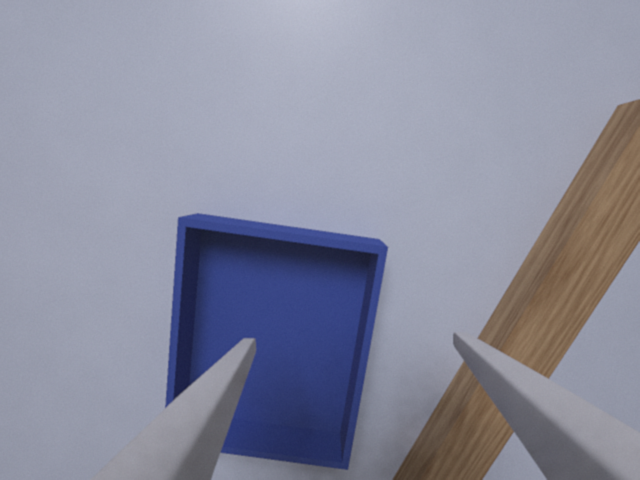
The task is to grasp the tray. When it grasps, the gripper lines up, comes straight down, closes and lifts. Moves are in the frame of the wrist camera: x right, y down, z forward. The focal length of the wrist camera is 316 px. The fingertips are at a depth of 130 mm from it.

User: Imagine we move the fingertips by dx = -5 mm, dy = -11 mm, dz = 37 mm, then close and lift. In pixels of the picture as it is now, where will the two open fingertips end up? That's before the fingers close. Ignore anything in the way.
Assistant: [260, 300] and [413, 295]

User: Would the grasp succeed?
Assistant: Yes.
